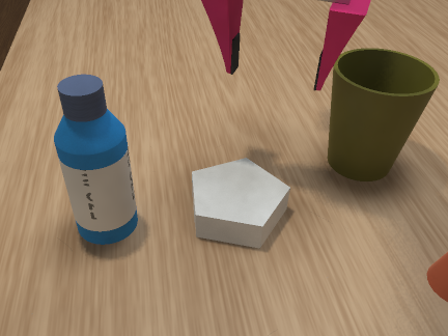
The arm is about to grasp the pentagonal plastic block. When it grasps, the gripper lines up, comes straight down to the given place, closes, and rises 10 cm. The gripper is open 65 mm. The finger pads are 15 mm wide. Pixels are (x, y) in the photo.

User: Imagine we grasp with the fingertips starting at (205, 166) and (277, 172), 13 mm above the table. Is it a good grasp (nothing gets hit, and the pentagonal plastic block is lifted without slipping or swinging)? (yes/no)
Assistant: no
